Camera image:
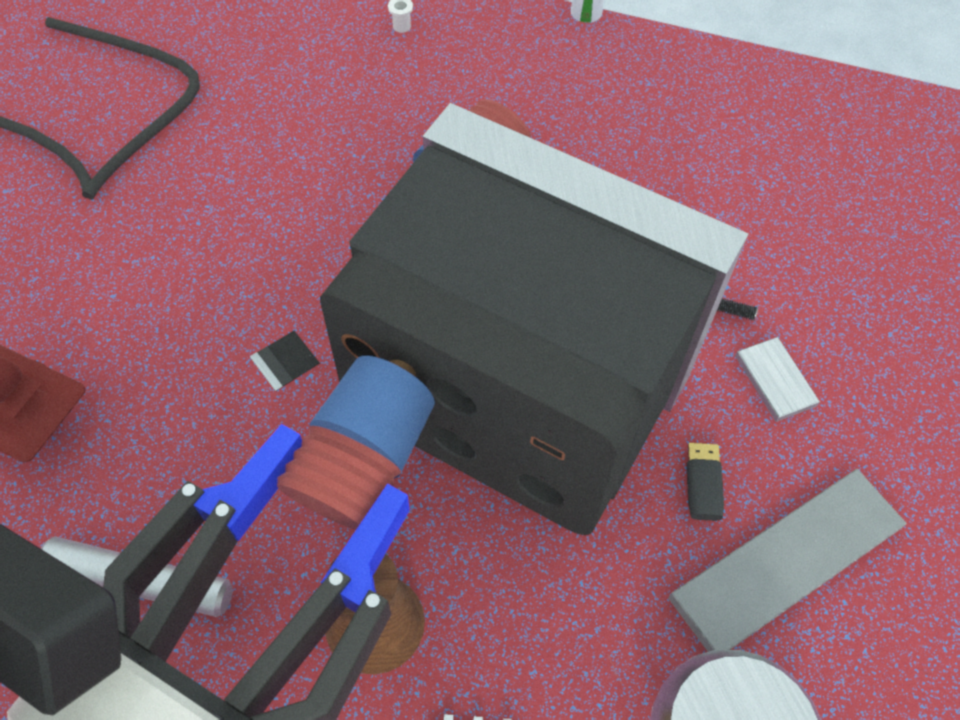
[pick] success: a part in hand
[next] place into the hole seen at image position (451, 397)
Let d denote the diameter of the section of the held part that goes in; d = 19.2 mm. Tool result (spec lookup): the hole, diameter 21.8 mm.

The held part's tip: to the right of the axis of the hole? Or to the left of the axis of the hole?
left
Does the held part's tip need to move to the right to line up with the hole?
yes
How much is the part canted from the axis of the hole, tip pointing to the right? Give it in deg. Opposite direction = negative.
-4
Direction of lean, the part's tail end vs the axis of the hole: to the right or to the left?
right
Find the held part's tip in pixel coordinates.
[404, 367]
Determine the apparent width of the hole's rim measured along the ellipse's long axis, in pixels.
54 px
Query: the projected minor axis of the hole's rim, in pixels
21 px
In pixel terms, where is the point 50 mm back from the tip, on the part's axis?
[340, 473]
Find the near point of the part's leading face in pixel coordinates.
[406, 363]
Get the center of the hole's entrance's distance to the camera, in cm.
37.9 cm
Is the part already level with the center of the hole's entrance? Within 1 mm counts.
yes
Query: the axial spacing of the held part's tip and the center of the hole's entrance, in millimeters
0.5 mm
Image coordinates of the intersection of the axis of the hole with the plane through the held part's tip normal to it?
[450, 398]
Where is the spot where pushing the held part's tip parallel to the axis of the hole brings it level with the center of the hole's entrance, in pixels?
[404, 366]
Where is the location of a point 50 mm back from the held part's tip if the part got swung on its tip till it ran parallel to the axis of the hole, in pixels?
[332, 467]
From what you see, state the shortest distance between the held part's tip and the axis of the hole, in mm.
22.4 mm
